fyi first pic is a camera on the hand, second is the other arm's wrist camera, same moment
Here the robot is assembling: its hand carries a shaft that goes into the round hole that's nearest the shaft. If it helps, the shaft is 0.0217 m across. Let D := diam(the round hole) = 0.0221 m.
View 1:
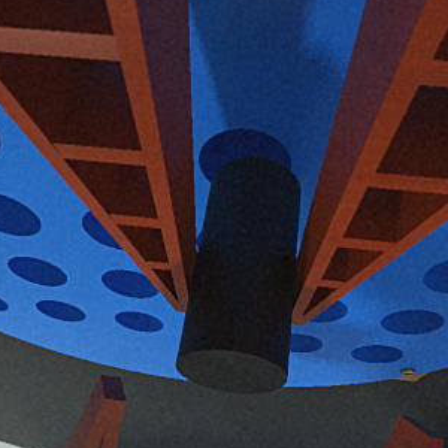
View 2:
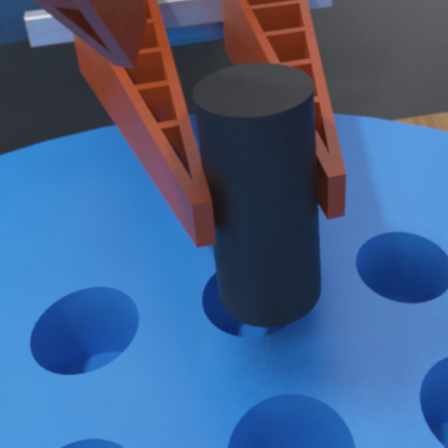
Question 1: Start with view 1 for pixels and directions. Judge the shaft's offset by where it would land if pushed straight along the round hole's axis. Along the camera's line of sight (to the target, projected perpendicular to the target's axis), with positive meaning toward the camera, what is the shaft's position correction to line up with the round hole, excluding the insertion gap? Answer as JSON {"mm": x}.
{"mm": 3}
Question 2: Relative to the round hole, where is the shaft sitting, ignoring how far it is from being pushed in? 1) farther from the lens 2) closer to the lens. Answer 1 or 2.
1
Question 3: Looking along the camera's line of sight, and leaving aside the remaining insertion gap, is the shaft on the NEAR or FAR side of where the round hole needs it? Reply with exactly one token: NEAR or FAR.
FAR
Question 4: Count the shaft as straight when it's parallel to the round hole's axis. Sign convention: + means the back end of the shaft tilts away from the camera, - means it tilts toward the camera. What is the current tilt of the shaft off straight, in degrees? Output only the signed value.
-4
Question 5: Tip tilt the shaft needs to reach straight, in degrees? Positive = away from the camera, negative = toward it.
-4°
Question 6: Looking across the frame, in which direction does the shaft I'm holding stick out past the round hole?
To the right.
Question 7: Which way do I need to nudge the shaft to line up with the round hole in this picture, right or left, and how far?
Left, 3 mm
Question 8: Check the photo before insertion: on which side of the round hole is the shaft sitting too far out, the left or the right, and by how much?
The right, 3 mm
